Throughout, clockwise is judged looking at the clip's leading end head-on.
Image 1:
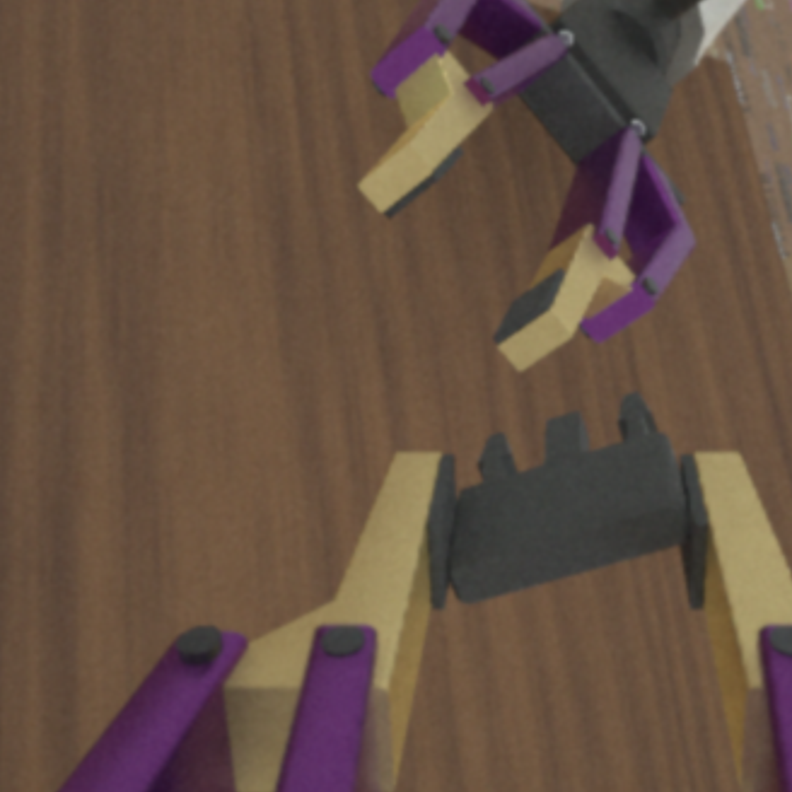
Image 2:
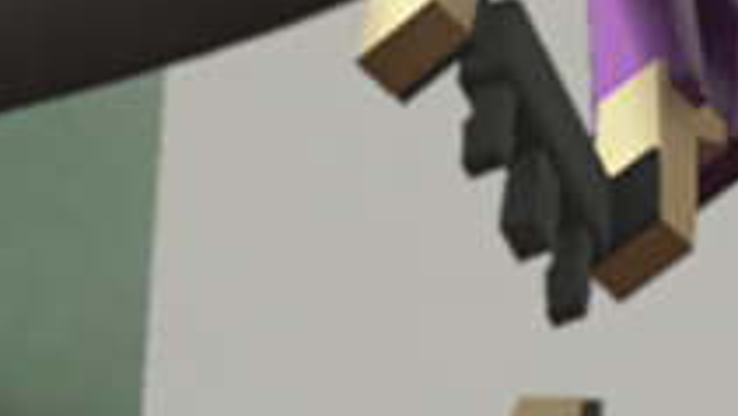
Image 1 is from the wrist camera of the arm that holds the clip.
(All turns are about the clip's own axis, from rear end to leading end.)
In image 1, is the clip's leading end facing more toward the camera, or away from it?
Away
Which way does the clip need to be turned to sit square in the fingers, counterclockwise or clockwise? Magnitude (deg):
Counterclockwise, 18 degrees
